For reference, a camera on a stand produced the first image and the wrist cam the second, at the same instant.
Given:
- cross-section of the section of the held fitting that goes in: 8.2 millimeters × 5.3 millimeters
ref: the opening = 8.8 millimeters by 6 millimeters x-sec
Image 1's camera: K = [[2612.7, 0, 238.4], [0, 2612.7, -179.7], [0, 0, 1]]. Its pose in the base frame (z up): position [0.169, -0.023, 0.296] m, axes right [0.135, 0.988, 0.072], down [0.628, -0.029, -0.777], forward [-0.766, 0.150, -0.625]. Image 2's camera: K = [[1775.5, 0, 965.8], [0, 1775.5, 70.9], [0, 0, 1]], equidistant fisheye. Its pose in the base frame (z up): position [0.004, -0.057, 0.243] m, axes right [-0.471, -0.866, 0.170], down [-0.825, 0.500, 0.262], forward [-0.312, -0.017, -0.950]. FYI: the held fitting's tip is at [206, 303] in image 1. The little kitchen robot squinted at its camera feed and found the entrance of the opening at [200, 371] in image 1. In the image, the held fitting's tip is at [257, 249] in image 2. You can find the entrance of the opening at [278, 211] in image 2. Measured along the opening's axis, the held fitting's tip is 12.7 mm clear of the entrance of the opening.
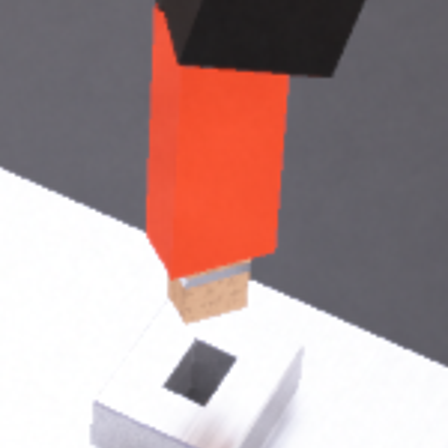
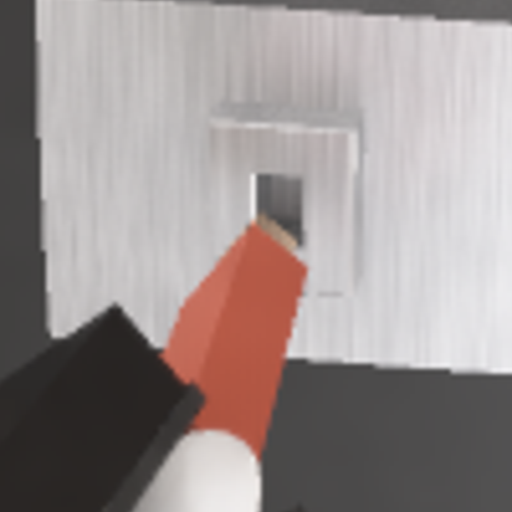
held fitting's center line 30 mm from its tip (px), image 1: [218, 109]
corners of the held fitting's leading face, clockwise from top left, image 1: [168, 297], [228, 280], [245, 309], [184, 326]
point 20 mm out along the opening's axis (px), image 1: [210, 261]
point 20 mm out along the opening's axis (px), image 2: [243, 273]
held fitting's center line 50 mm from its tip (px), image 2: [179, 489]
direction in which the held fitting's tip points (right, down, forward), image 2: [-0.22, -0.33, 0.92]
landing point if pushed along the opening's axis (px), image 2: [278, 211]
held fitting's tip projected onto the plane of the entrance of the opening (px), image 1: [200, 372]
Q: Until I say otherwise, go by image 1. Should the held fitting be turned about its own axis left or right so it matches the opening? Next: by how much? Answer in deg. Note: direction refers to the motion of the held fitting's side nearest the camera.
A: right, 38.9°
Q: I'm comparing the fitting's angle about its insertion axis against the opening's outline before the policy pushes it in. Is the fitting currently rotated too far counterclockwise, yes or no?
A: No.
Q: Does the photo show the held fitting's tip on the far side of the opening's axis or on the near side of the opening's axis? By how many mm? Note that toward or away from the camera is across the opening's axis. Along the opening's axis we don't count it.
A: 0.0 mm
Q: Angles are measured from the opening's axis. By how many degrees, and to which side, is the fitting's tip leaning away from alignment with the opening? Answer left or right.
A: 1.6 degrees, right
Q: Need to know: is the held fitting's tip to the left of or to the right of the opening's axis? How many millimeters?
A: 0.0 mm
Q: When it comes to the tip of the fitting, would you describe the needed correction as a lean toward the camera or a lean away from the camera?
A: Away
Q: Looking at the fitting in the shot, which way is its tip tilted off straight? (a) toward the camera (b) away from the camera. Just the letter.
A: a
